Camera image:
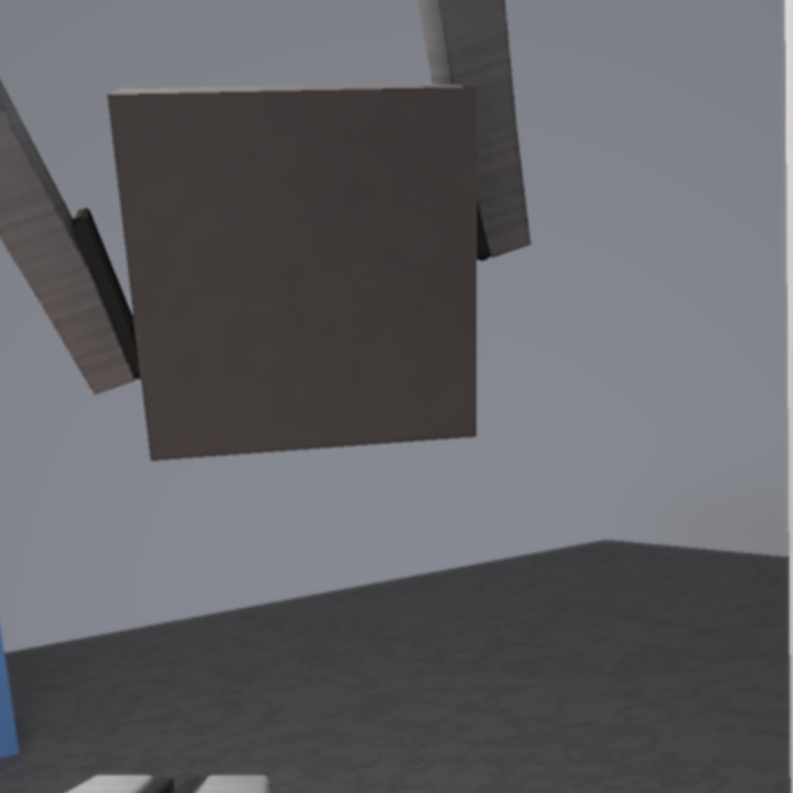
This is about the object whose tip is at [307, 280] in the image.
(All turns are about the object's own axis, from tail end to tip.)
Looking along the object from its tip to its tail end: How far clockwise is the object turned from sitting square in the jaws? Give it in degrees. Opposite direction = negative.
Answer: 16
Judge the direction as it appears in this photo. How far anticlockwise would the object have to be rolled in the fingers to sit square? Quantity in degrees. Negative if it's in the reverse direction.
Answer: 16
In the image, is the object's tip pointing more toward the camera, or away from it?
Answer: toward
